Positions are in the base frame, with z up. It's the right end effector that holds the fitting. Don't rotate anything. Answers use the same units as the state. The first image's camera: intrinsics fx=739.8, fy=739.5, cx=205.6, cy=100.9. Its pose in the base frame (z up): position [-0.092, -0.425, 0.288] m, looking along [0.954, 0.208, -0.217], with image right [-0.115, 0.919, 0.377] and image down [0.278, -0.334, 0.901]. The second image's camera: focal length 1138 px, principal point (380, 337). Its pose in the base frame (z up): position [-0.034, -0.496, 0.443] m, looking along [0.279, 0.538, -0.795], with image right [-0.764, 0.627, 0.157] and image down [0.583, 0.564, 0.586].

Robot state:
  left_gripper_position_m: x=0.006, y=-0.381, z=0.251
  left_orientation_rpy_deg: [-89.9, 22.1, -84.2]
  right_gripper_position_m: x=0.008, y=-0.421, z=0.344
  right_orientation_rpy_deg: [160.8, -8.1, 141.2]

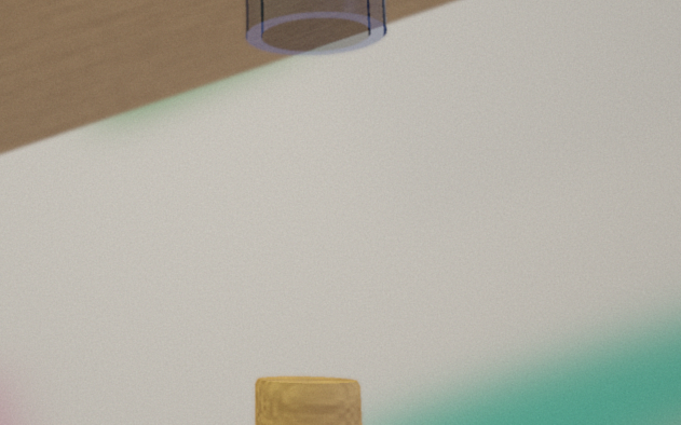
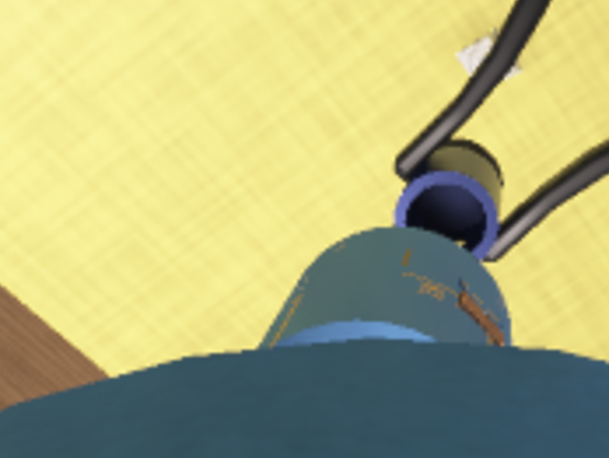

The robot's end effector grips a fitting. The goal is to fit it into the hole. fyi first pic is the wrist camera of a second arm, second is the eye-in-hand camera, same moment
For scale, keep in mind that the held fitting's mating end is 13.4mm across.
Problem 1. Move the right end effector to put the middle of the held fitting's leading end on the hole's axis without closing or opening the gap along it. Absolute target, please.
x=0.007, y=-0.419, z=0.345
